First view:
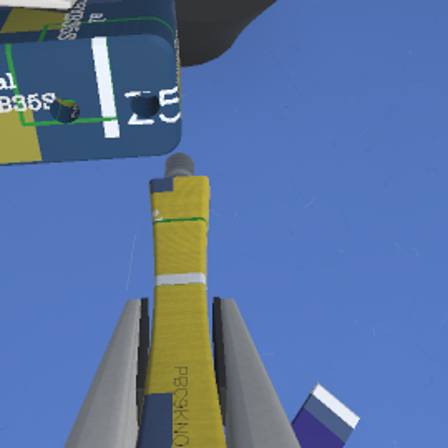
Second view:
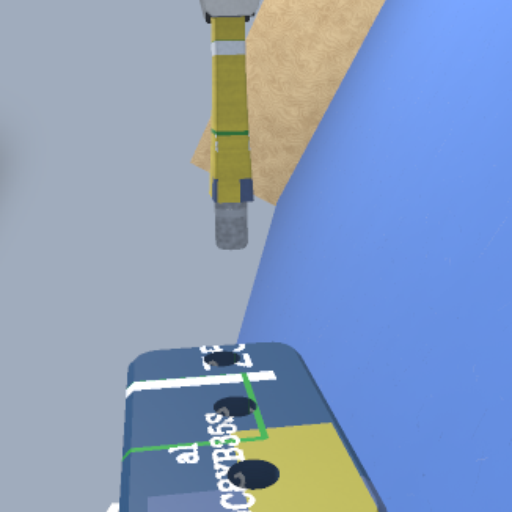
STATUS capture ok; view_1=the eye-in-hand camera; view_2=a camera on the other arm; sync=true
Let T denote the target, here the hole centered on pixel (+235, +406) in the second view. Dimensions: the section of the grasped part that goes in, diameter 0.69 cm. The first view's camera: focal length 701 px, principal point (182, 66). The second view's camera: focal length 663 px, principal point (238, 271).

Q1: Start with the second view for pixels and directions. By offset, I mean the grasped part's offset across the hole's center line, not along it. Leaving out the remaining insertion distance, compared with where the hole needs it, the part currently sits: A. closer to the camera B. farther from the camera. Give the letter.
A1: B
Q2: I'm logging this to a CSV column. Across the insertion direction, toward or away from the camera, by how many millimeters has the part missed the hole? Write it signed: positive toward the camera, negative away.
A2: -30.3
